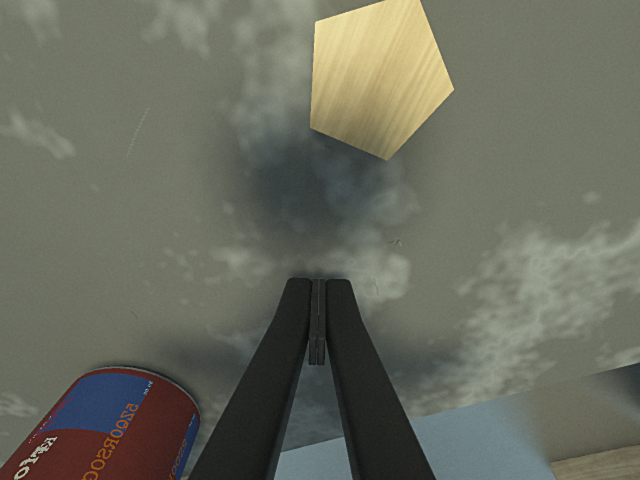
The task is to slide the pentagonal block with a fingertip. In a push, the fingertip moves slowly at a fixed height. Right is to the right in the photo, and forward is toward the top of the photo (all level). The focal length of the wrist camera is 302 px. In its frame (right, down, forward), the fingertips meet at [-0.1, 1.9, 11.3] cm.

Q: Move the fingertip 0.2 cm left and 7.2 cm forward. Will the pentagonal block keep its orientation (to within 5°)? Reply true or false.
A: false
